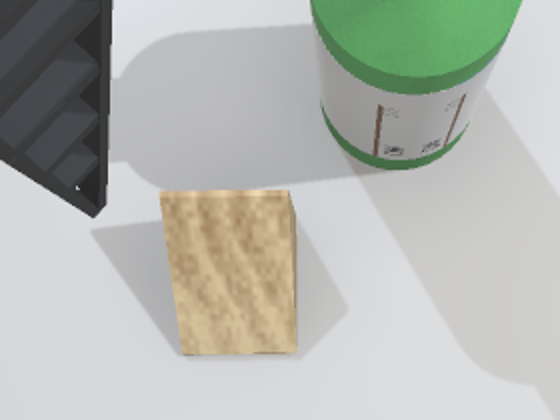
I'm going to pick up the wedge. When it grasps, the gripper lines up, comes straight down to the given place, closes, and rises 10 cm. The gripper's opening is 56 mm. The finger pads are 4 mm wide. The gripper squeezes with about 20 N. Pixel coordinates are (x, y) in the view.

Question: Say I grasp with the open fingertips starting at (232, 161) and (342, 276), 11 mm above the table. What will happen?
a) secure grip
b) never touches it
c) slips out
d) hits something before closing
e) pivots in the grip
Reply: c
